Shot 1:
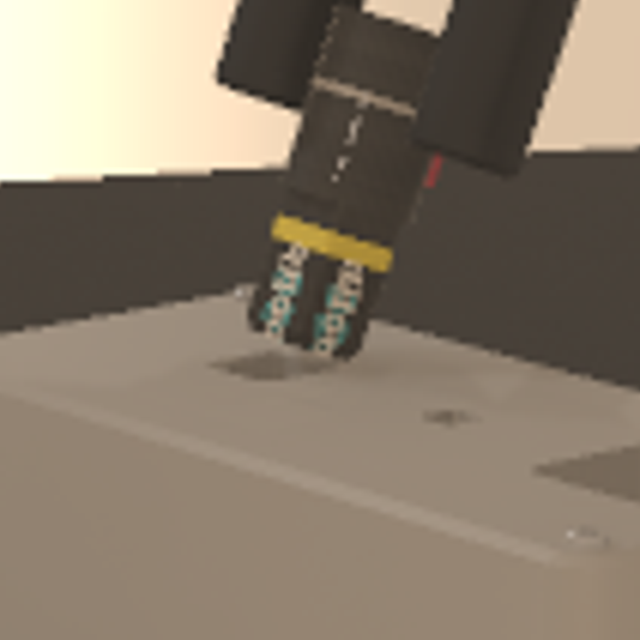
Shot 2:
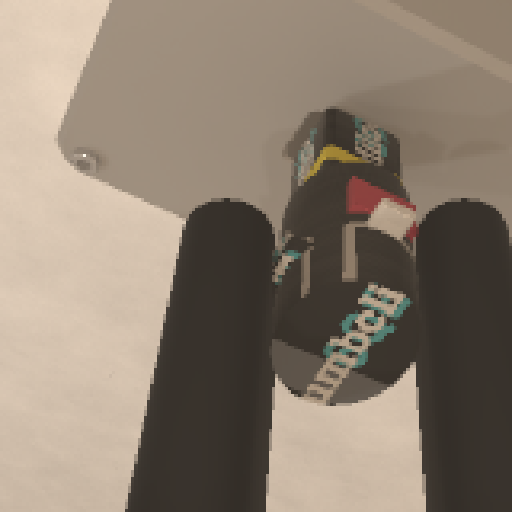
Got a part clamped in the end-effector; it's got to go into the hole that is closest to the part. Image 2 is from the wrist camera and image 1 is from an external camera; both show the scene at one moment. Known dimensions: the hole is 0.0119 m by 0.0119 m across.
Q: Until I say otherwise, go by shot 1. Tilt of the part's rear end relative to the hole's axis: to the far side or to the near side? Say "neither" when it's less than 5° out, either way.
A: far side
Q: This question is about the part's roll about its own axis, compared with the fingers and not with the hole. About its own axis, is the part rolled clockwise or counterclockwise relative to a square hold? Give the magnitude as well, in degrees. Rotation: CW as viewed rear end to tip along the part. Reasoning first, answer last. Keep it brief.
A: Across its tip, its midline runs from (271, 337) to (326, 354)
Square in the fingers, that would run from (286, 342) to (311, 349)
So it's rolled about 29° clockwise
So: 29° clockwise
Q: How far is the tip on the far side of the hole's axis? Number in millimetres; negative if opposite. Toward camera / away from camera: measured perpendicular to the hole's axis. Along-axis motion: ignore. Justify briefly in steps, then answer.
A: Shot 1: tip at (298, 346), hole at (272, 365)
Shot 2: tip at (345, 147), hole at (334, 152)
Let g be the gap along the axis, d the offset away from shot 1's camera, and s the offset to the right in shot 1
s ≈ 3.3 mm
In shot 1 it looks 2.5 mm out along the axis: 0.97 g + 0.23 d = 2.5
In shot 2 it looks -1.1 mm out along the axis: 0.76 g - 0.53 d - 0.37 s = -1.1
Solving: g = 2.0 mm, d = 2.6 mm
So: 2.6
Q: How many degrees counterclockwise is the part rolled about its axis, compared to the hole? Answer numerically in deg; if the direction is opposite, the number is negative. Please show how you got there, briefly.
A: Across its tip, its midline runs from (271, 337) to (326, 354)
Matched to the hole, that would run from (271, 338) to (325, 353)
So it's rolled about 1° clockwise
So: -1
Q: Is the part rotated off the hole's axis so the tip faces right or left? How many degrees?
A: 17° left
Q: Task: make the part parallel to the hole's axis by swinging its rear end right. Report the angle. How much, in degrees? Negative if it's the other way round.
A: -17
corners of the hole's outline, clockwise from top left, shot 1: (205, 364), (277, 350), (339, 367), (265, 381)
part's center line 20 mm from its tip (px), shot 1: (348, 193)
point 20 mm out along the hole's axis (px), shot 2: (303, 263)
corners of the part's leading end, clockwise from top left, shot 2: (331, 105), (392, 135), (358, 186), (299, 158)
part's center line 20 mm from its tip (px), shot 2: (345, 229)
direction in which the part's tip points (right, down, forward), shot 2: [0.00, -0.60, 0.80]
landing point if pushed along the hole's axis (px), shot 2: (348, 136)
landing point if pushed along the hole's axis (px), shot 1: (298, 361)
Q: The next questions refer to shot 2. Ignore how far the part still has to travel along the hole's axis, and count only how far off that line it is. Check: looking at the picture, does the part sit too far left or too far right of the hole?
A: Too far right
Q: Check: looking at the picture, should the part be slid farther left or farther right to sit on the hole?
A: Farther left
